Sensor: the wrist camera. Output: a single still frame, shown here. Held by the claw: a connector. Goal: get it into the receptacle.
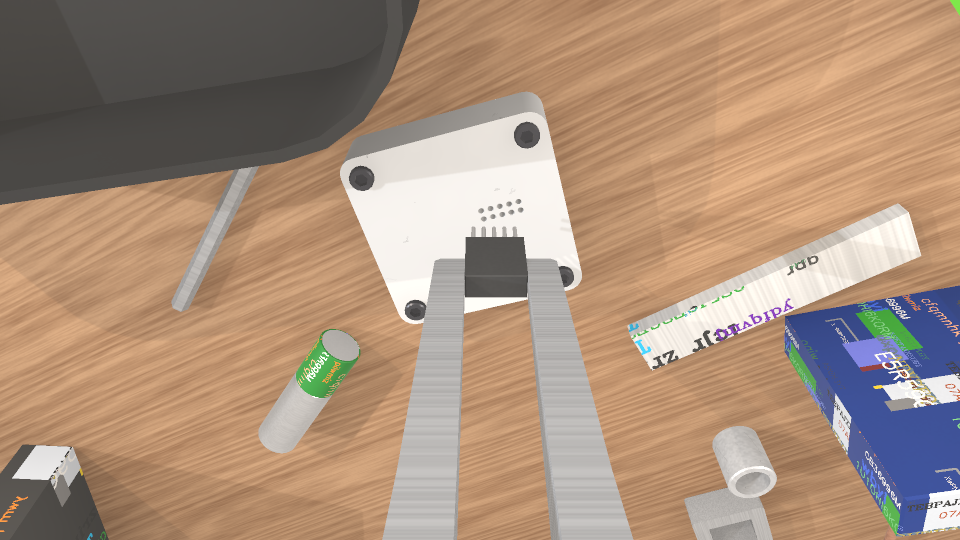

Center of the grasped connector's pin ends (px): [493, 232]
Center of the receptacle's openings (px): [501, 210]
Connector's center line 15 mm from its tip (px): [495, 266]
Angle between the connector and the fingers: 1 degree
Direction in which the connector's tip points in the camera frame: [0.00, -0.56, 0.83]
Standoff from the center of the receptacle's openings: 0.013 m
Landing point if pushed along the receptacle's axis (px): [493, 207]
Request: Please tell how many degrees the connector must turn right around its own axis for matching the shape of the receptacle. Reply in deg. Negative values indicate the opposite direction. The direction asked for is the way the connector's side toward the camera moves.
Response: -16
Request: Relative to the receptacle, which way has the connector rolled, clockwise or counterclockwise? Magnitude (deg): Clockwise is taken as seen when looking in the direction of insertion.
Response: 16 degrees clockwise
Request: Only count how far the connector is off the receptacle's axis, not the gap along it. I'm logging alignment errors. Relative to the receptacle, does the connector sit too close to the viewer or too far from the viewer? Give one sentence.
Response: It sits too close to the viewer.
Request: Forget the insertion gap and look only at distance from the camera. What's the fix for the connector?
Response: Move it away from the camera.
